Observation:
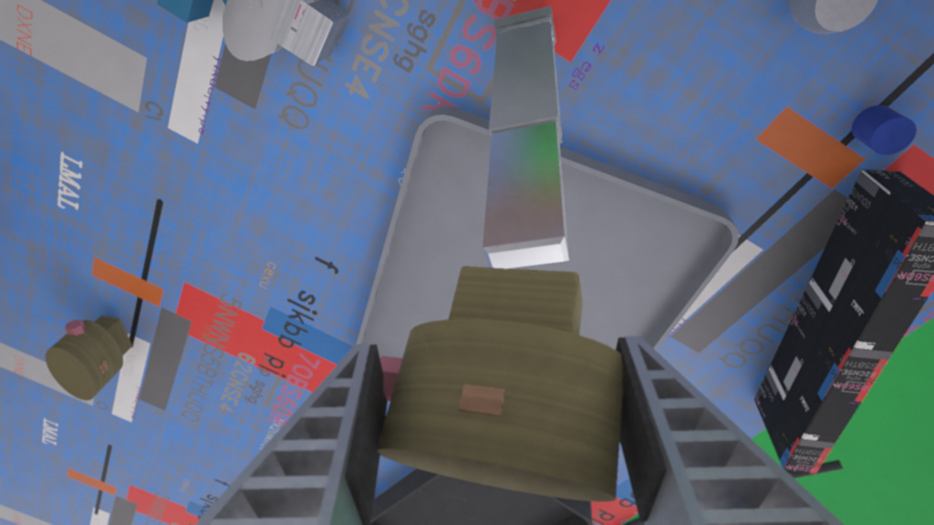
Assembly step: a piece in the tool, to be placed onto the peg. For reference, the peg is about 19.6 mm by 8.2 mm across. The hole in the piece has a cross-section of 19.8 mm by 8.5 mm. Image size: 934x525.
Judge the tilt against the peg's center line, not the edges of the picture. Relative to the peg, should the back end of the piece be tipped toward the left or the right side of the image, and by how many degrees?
Toward the right side, 9 degrees
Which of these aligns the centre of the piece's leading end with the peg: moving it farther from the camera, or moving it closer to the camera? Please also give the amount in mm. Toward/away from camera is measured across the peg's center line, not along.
farther, 3 mm
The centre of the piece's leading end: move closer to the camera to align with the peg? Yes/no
no
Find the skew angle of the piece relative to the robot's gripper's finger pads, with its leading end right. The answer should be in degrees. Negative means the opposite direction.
13
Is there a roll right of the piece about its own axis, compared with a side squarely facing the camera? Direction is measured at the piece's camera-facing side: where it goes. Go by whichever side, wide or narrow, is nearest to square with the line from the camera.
no
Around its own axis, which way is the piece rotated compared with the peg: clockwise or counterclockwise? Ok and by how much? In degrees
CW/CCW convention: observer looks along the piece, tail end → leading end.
clockwise, 2°
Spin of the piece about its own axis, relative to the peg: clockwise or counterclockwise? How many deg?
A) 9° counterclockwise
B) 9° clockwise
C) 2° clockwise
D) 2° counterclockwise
C
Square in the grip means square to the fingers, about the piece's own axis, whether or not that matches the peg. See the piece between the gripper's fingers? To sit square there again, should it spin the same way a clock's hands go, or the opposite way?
It should spin the same way as a clock's hands, by 12°.
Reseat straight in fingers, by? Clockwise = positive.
+12°
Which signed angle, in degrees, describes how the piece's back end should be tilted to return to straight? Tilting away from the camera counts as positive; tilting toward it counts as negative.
-13°
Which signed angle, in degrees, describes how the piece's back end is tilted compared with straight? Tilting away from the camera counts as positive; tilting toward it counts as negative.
+13°
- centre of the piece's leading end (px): (522, 284)
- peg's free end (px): (525, 257)
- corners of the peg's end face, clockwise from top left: (488, 253), (560, 244), (563, 261), (493, 270)
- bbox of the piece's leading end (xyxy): [460, 265, 583, 303]
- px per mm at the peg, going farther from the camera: 2.9
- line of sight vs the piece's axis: 62°
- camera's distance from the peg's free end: 12.5 cm
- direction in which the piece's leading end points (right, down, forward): [0.21, -0.85, 0.49]
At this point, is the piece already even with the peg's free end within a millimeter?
no
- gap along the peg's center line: 11 mm
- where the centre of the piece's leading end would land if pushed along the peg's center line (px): (522, 249)
